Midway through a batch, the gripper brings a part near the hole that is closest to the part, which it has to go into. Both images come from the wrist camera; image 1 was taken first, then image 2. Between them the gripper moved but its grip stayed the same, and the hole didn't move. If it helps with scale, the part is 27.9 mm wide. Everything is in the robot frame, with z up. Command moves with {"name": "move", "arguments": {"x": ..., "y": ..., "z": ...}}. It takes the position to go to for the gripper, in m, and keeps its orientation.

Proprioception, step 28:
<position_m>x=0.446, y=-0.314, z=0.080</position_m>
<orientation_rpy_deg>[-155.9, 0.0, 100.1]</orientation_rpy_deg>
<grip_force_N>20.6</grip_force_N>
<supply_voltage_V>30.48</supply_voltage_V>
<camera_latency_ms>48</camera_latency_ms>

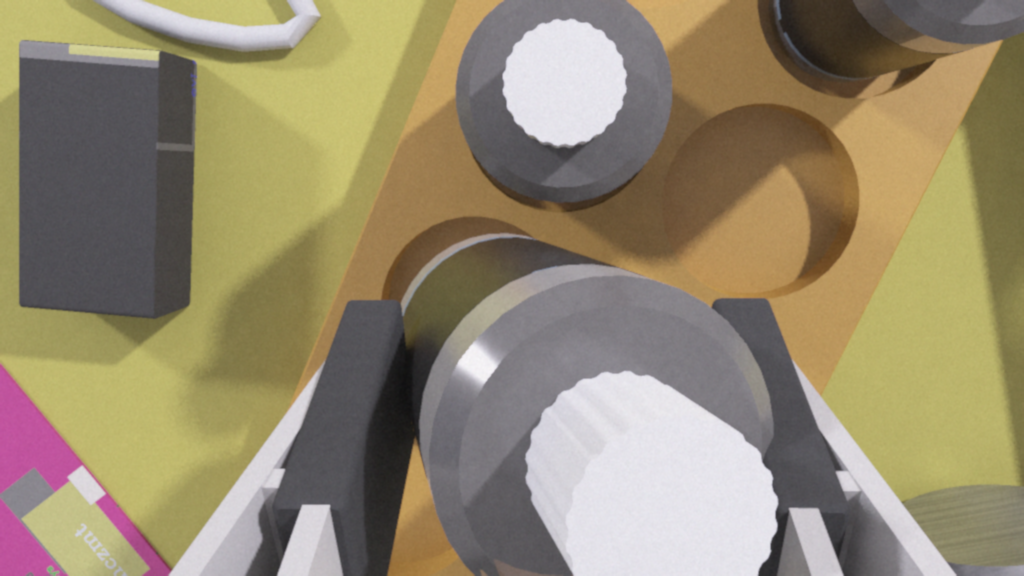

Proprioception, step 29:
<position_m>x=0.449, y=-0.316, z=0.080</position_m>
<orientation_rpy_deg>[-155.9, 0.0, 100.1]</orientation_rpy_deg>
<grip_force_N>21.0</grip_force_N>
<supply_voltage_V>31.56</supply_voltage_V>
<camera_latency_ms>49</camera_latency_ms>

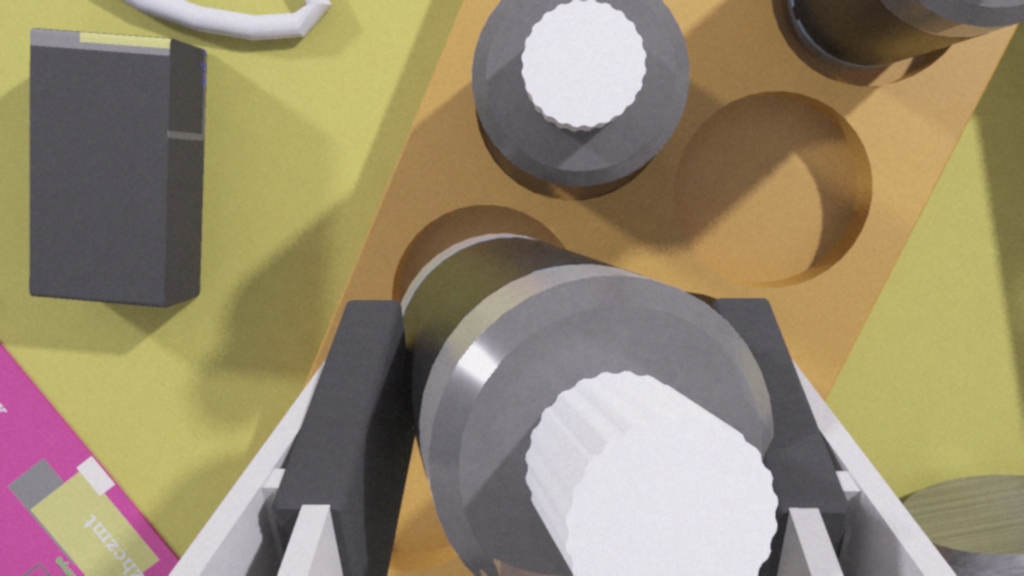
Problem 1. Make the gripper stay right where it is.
{"name": "move", "arguments": {"x": 0.449, "y": -0.316, "z": 0.080}}
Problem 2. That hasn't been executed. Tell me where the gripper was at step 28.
x=0.446, y=-0.314, z=0.080
